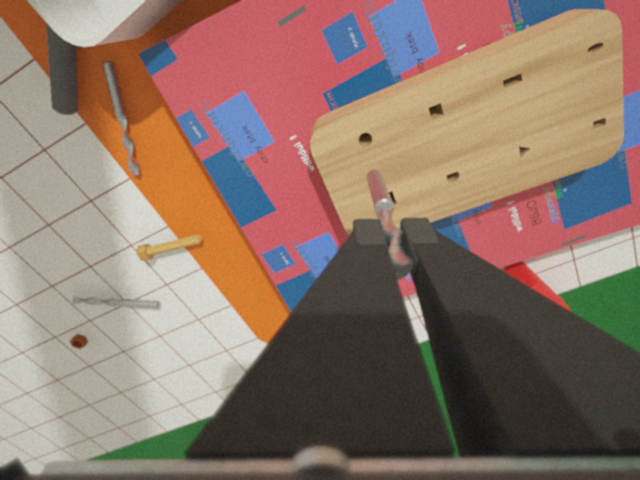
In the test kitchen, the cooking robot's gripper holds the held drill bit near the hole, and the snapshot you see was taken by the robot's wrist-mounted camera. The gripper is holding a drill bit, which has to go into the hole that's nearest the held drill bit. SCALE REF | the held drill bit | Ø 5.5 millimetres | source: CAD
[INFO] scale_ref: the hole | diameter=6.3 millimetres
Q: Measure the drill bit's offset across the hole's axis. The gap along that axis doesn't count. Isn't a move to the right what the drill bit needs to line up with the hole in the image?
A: Yes
